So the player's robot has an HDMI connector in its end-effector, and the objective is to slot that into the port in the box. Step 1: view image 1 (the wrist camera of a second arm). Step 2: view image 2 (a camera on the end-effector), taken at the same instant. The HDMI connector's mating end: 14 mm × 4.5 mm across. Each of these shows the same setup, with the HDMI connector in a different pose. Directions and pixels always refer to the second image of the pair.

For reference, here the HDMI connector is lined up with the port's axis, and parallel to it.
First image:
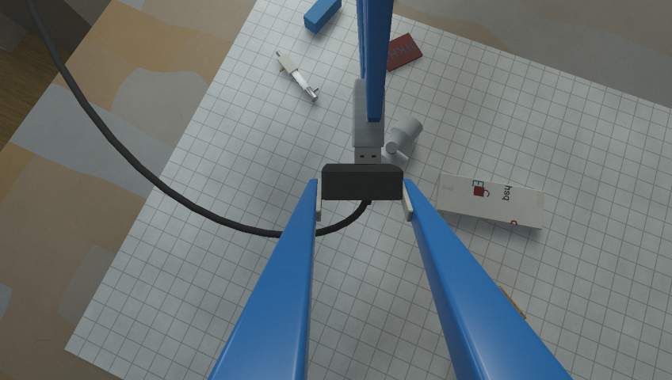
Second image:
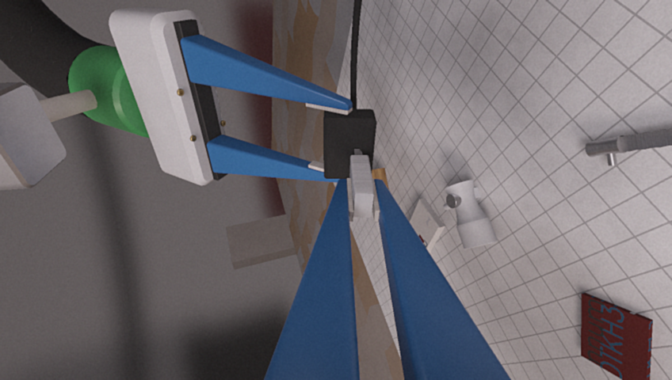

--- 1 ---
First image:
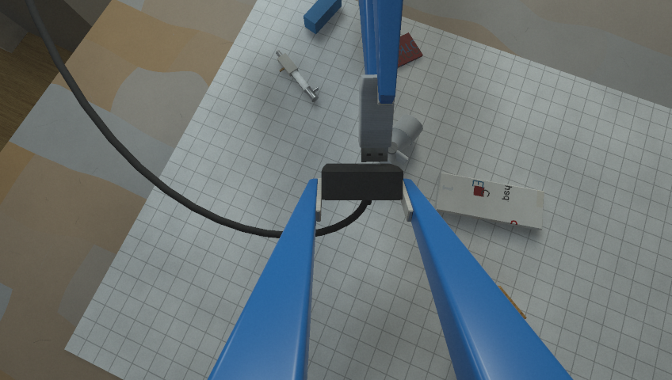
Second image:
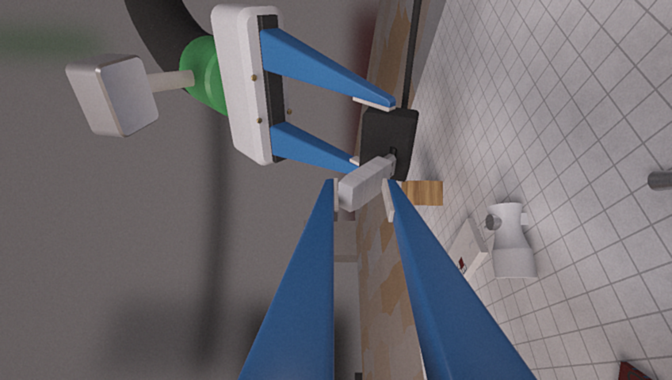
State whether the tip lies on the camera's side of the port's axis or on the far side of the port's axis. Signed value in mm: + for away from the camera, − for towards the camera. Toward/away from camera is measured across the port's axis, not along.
3.4
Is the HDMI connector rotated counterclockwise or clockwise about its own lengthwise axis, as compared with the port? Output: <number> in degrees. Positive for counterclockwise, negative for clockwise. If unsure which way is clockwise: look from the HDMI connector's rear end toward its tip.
0
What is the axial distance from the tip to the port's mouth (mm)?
2.1

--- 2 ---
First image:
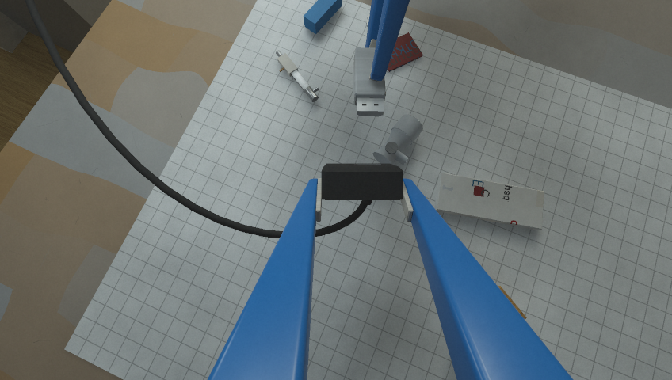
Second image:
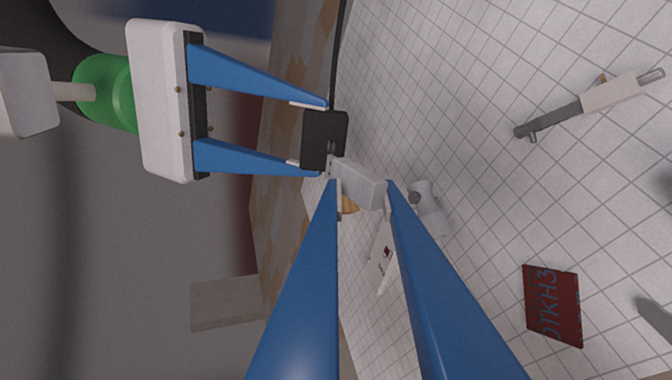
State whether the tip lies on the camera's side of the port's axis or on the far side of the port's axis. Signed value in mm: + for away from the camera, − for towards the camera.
0.6
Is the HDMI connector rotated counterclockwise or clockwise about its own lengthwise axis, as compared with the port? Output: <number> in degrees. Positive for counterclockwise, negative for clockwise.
0
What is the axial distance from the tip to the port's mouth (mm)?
26.3

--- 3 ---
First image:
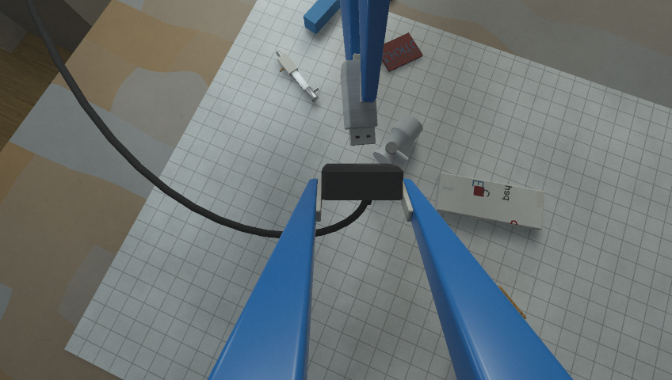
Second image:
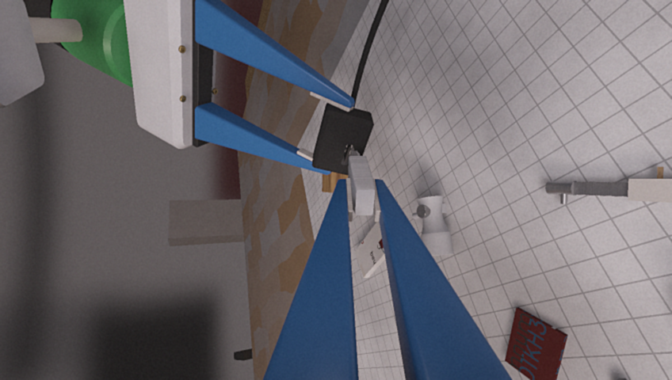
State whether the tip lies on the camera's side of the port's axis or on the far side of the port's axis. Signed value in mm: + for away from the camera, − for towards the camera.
-1.2
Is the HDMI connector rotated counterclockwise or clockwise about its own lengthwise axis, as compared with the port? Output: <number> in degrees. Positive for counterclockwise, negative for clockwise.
14
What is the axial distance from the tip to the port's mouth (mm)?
10.4
